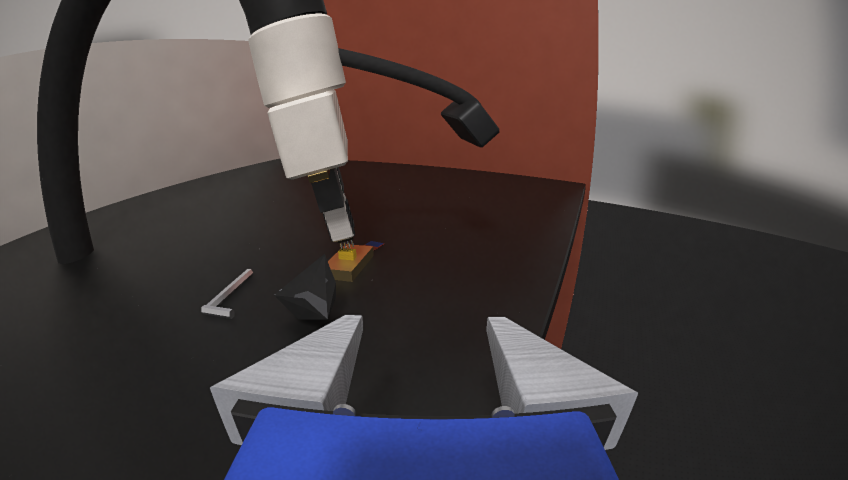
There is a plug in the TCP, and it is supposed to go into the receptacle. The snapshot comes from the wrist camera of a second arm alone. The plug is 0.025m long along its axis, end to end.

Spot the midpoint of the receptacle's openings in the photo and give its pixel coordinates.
(347, 250)
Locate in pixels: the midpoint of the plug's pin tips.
(347, 247)
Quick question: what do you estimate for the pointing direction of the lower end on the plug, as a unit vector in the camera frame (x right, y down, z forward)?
[0.18, 0.87, 0.45]
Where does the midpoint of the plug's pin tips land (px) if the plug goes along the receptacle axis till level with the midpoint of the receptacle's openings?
(347, 248)
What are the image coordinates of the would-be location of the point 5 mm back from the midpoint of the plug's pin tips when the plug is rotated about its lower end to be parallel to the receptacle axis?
(347, 242)
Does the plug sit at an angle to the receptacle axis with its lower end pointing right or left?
right
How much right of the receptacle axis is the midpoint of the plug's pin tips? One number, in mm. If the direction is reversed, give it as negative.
+1.0
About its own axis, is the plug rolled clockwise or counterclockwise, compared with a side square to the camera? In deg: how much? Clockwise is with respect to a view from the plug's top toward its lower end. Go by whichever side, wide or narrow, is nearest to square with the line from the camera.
Hard to tell from this view: probably between 34.0 degrees clockwise and 4.0 degrees counterclockwise. I'd look again from closer, or from another side.
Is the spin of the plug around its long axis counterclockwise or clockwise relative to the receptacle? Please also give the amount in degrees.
Can't tell exactly from this view: probably between 5.0 degrees counterclockwise and 42.0 degrees counterclockwise. I'd look again from closer, or from another side.
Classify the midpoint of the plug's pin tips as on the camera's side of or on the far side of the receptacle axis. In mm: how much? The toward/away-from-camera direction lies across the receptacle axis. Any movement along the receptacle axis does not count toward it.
Hard to tell from this view: somewhere between 4.0 mm to the camera's side and 7.0 mm to the far side. I'd look again from closer, or from another side.
